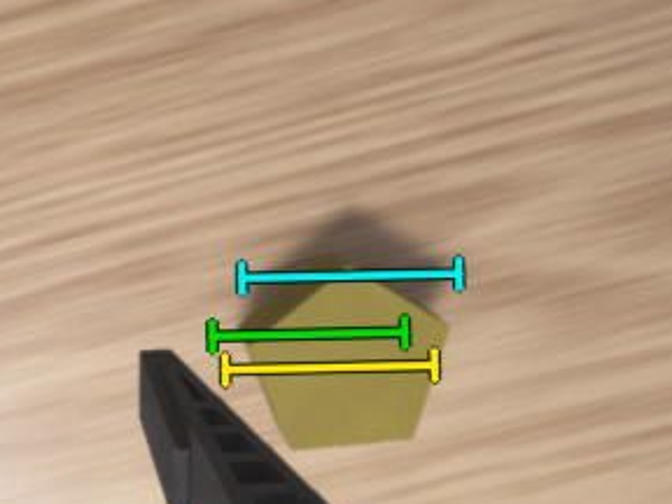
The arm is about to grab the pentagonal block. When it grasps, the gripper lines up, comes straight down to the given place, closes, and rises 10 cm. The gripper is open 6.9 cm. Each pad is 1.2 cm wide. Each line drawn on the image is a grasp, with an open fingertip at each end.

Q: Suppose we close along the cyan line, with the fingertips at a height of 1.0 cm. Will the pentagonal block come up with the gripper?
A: No.
